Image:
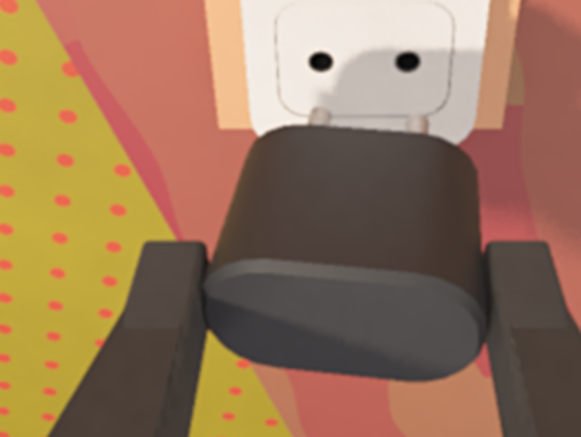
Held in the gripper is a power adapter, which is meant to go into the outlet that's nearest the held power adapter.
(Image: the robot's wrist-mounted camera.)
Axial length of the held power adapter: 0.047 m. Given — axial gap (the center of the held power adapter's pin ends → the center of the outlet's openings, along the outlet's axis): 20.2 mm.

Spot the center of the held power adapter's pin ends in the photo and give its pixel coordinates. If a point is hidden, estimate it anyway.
[369, 117]

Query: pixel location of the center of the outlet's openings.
[364, 62]

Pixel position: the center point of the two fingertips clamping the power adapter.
[345, 270]

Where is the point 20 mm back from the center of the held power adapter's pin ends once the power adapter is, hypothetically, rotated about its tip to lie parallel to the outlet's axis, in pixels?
[372, 191]

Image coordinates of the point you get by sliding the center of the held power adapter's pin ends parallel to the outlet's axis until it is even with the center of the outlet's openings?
[366, 58]

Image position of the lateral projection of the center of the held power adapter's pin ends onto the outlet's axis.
[366, 121]

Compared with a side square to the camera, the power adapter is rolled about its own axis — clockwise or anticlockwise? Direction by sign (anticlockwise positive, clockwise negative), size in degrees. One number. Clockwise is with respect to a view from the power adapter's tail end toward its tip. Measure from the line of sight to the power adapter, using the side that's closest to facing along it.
5

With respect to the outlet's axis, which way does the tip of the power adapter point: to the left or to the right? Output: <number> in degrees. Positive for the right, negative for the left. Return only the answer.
7

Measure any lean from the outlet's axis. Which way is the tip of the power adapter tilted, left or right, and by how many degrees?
Right, 7 degrees
